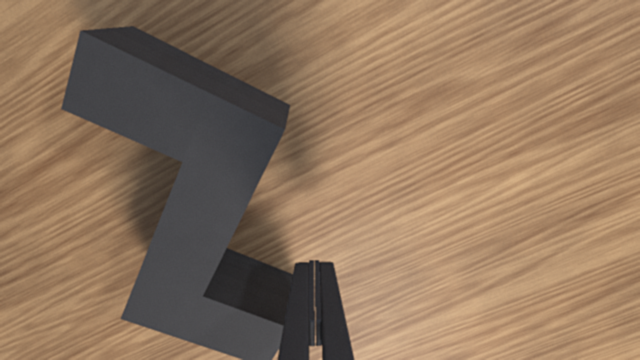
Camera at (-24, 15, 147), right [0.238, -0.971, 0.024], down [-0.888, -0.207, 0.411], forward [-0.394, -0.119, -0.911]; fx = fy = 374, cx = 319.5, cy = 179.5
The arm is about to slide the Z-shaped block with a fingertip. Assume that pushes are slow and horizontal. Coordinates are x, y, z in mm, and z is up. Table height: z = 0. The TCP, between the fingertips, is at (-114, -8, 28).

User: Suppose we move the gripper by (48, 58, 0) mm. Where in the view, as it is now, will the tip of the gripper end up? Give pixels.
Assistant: (172, 120)

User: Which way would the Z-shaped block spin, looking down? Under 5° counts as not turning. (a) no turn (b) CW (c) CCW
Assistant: c
